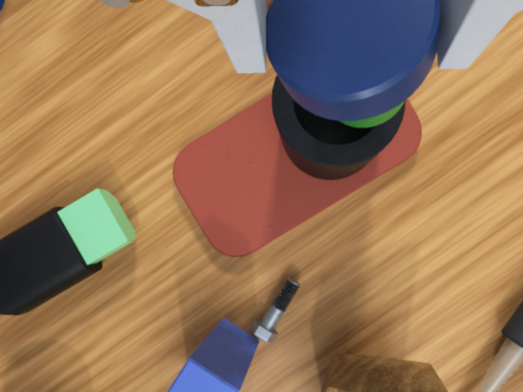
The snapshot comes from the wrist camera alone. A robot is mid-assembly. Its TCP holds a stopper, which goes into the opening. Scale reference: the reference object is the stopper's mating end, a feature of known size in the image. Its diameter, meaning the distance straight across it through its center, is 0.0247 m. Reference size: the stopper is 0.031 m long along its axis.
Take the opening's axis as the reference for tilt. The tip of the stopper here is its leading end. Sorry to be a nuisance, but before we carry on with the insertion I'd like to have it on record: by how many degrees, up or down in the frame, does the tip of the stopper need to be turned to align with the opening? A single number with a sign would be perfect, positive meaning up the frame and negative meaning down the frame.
+11°

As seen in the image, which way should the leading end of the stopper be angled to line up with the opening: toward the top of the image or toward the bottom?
top

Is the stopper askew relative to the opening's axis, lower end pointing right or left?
right

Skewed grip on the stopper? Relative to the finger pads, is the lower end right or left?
right
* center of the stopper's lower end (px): (365, 88)
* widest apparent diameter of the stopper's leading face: 86 px
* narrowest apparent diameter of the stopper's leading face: 75 px
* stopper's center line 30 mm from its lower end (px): (347, 18)
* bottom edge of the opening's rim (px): (338, 144)
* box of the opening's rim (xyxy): [293, 54, 383, 144]
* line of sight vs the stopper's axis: 27°
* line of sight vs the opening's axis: 15°
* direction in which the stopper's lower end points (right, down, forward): [0.27, 0.18, 0.95]
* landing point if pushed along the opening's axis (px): (361, 97)
